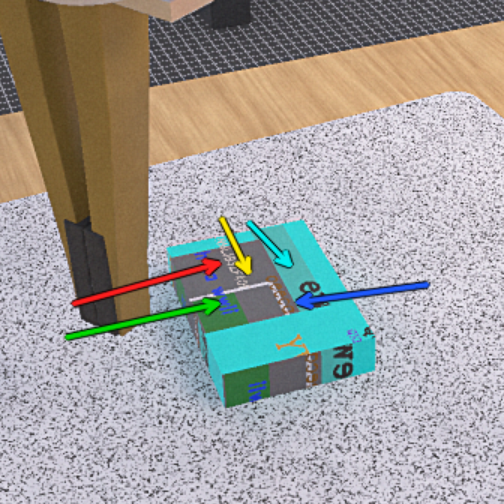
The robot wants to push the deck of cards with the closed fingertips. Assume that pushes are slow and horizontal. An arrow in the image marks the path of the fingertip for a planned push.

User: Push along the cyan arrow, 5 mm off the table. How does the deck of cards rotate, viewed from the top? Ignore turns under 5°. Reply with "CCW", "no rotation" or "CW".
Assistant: CW
